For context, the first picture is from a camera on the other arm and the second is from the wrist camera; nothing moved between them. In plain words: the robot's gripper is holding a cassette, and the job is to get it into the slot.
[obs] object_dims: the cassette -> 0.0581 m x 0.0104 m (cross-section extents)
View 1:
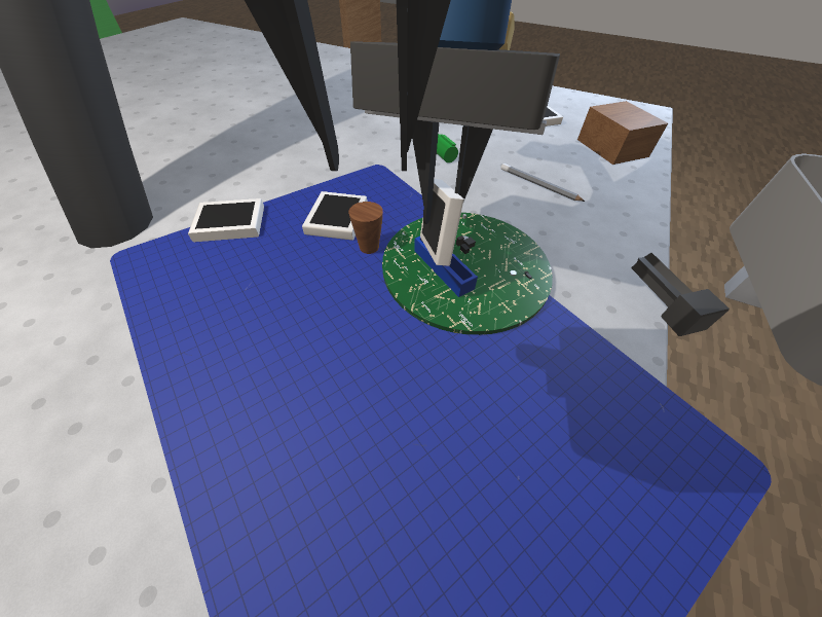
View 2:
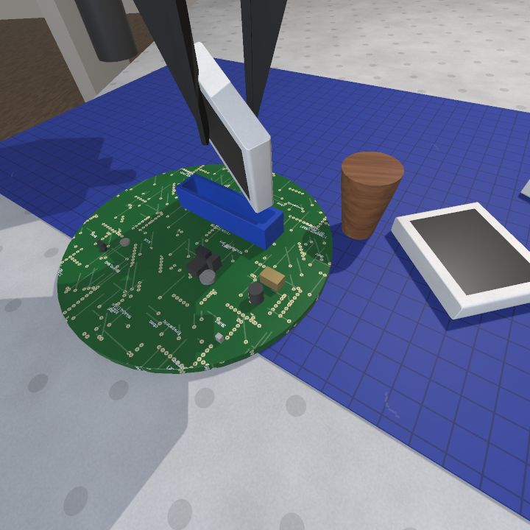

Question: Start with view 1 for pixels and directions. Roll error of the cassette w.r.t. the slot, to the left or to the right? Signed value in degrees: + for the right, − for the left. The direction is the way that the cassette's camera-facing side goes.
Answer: -24
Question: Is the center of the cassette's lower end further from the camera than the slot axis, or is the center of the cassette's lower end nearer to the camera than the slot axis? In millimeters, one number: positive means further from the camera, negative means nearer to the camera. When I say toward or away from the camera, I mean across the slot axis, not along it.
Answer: -8
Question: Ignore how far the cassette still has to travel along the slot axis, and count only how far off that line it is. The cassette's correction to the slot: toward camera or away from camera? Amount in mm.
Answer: Away from camera, 8 mm.
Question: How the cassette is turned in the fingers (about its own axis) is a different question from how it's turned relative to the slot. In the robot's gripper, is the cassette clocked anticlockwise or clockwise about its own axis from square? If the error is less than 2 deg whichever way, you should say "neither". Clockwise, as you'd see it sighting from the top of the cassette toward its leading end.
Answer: Anticlockwise
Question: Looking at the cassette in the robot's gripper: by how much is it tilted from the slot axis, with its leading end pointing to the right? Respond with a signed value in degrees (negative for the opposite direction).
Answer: -4
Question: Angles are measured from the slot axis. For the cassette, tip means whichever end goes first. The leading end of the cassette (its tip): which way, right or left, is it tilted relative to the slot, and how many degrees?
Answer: Left, 4°
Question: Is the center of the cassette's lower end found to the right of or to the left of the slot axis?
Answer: Left
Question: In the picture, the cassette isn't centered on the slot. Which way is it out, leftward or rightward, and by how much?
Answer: Leftward, 9 mm
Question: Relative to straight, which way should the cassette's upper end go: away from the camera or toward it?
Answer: Its upper end should go toward the camera.
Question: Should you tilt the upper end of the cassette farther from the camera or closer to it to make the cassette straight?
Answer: closer
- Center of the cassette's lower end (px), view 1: [433, 249]
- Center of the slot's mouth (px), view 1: [444, 256]
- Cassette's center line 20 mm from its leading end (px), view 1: [438, 224]
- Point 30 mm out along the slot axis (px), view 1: [448, 226]
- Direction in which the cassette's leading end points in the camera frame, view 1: [-0.14, 0.85, 0.50]
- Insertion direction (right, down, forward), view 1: [-0.02, 0.63, 0.77]
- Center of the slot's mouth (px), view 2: [226, 198]
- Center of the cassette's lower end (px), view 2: [237, 167]
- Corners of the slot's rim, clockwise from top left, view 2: [180, 185], [194, 175], [276, 212], [263, 225]
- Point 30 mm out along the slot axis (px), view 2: [216, 145]
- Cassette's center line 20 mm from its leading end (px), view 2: [232, 140]
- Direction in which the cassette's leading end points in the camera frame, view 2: [0.05, 0.32, 0.95]
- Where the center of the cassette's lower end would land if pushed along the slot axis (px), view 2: [240, 186]
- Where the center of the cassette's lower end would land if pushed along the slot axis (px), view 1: [432, 261]
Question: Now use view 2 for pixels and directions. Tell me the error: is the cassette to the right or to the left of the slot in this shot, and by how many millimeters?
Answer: To the right, 9 millimeters
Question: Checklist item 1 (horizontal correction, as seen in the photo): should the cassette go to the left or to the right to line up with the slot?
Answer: Left
